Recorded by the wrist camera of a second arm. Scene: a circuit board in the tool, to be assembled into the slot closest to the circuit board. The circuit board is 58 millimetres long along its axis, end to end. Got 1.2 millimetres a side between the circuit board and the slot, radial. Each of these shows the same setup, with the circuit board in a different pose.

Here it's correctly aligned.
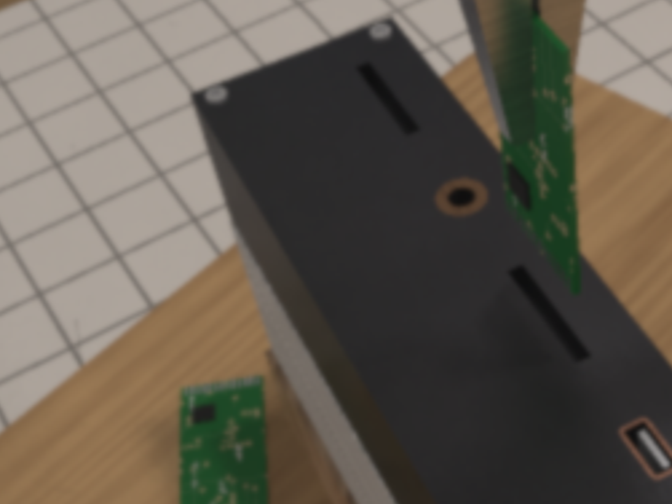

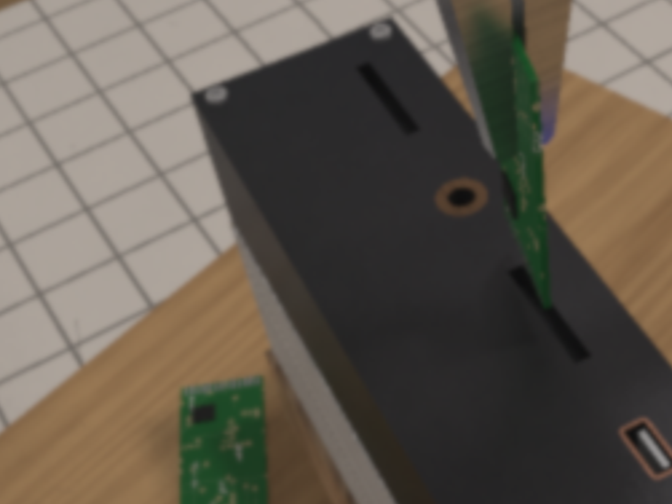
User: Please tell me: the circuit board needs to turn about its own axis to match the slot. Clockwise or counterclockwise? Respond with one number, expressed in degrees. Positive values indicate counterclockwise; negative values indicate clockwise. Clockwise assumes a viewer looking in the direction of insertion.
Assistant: +11.4
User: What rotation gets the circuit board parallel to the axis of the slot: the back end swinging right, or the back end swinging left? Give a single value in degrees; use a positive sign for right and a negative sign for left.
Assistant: -0.8
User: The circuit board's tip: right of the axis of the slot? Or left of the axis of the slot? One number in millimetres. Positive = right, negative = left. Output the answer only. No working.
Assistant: -3
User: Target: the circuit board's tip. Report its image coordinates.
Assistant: (527, 259)
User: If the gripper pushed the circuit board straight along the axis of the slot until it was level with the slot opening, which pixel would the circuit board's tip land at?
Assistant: (530, 292)
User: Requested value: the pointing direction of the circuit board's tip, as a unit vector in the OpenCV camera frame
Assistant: [0.06, 0.59, 0.81]

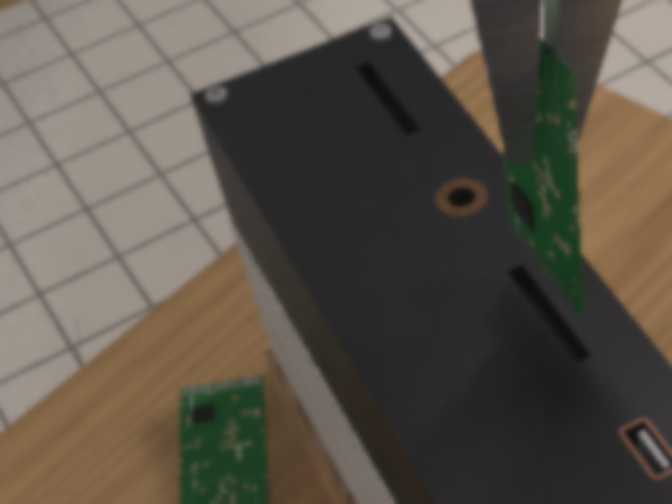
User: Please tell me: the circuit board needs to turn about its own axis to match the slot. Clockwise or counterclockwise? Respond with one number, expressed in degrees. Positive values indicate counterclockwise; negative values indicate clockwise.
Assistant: +0.2
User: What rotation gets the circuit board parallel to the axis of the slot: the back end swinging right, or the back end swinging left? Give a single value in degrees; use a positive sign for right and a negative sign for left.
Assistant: -0.4
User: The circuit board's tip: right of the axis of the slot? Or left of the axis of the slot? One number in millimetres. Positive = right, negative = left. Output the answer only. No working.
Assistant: 0
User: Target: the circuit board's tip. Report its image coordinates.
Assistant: (545, 269)
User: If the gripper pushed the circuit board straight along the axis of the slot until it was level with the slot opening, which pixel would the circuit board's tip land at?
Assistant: (549, 312)
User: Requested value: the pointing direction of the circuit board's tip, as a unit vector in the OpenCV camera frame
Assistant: [0.07, 0.60, 0.79]

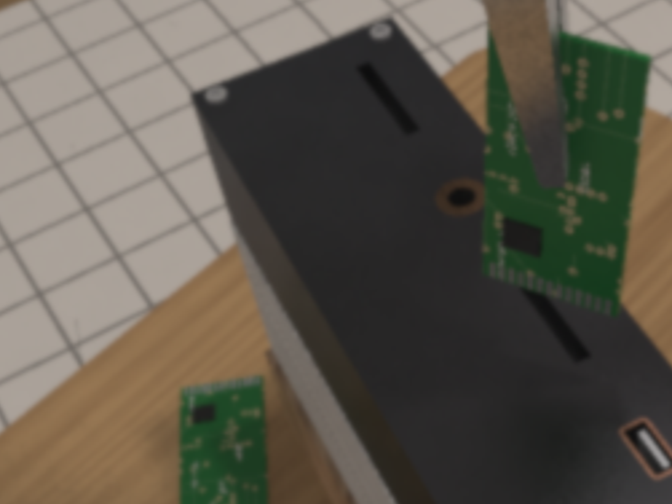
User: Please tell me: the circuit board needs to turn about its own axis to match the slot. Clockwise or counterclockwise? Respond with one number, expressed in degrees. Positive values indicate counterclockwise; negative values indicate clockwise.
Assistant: -38.7
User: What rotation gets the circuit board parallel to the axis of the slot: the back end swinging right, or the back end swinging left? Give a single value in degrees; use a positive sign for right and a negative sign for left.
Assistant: -6.0
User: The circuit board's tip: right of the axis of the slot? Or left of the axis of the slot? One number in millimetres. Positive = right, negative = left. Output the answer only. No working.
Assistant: +1
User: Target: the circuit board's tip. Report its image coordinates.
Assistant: (550, 293)
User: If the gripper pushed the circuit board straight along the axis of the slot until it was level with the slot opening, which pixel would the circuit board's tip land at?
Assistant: (554, 356)
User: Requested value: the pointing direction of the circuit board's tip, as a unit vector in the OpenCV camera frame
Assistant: [-0.03, 0.64, 0.76]

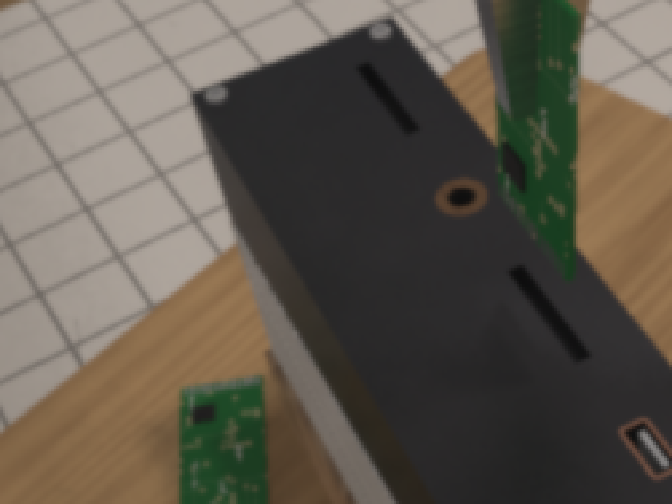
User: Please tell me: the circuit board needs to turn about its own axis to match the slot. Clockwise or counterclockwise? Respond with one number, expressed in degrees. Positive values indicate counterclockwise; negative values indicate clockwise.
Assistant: +0.3
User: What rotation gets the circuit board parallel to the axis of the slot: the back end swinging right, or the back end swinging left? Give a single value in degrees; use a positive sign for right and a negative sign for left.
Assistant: -3.1
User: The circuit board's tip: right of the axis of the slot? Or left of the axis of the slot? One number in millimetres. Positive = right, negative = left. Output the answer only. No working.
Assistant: -1
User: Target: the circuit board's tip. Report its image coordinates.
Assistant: (535, 236)
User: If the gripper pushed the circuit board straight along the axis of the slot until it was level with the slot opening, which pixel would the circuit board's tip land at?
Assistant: (543, 328)
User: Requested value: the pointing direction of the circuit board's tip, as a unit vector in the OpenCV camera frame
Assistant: [0.03, 0.63, 0.78]

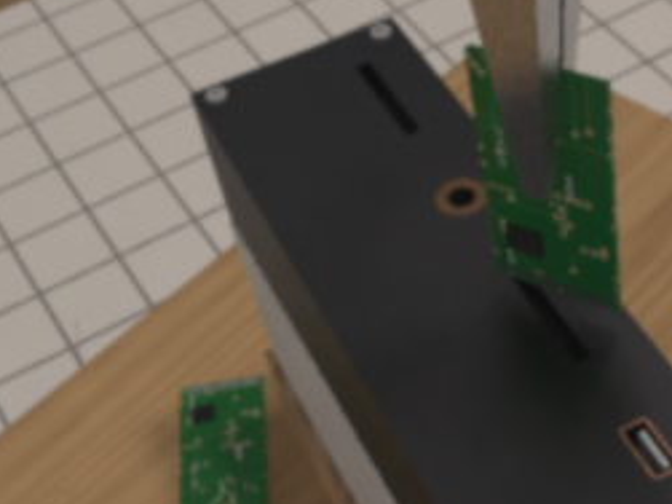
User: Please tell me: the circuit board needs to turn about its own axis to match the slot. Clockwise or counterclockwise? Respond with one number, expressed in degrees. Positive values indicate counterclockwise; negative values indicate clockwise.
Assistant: -33.9
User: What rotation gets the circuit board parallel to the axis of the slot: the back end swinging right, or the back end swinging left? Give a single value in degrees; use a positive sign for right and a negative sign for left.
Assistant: +1.4
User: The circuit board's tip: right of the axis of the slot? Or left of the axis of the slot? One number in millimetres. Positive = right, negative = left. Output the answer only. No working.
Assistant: +3
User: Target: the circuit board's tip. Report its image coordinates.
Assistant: (558, 290)
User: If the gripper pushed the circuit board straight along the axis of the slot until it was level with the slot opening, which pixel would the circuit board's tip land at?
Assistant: (560, 309)
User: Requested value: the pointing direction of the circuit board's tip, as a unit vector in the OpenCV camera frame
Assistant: [0.10, 0.60, 0.80]

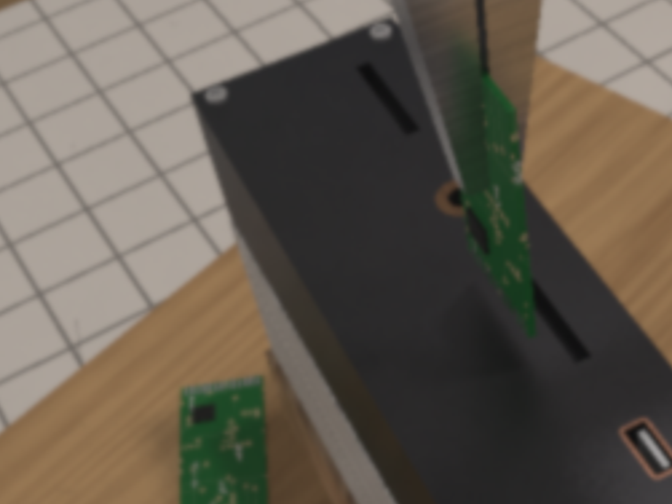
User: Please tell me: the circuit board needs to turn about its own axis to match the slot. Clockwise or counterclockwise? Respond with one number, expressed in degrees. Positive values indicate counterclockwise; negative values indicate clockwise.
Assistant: +1.3
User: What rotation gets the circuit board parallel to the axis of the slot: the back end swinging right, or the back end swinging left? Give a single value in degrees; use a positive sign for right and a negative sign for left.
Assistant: 0.0
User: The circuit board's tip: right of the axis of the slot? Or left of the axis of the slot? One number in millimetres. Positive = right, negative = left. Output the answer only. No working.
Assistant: -9
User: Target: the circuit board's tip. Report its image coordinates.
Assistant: (502, 292)
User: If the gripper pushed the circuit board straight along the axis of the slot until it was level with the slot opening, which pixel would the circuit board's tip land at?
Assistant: (505, 320)
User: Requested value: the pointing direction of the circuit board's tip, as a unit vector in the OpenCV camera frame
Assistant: [0.08, 0.60, 0.80]

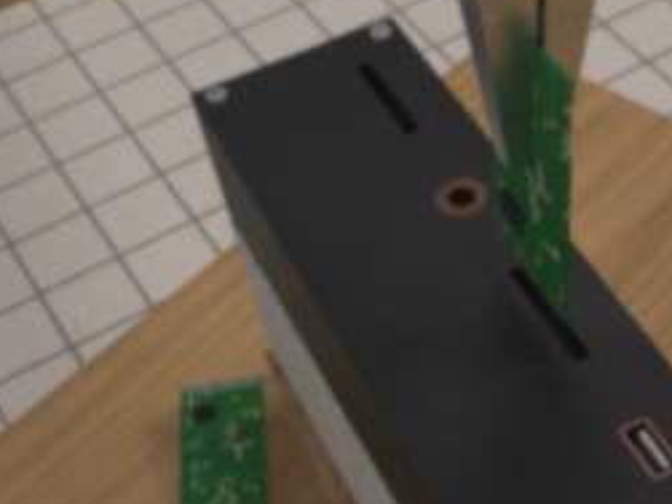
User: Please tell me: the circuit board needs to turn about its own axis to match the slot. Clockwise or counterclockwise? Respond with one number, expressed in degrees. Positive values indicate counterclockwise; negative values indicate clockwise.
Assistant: +0.4
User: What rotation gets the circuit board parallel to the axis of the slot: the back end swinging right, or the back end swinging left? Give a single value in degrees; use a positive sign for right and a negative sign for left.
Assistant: -2.9
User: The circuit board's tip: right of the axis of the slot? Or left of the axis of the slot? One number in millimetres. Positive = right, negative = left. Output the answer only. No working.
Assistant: -3
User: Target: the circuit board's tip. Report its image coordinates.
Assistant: (532, 275)
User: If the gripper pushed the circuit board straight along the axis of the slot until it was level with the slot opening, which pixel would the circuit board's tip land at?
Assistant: (535, 311)
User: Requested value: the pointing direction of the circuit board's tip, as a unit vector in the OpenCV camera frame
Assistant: [0.03, 0.62, 0.79]
